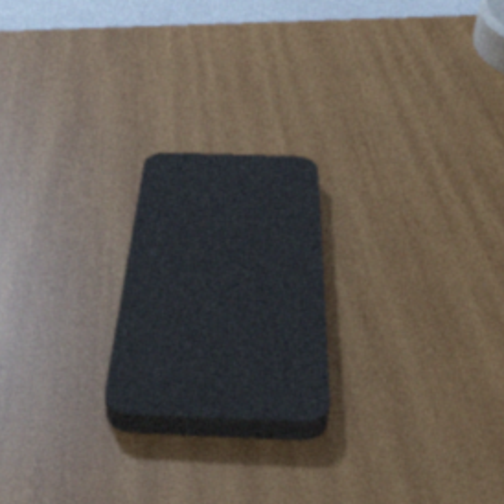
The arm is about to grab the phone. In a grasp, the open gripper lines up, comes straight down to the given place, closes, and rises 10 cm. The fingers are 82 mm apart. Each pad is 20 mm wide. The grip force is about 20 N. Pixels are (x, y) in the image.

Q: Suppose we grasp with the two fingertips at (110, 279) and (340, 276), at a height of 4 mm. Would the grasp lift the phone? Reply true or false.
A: true
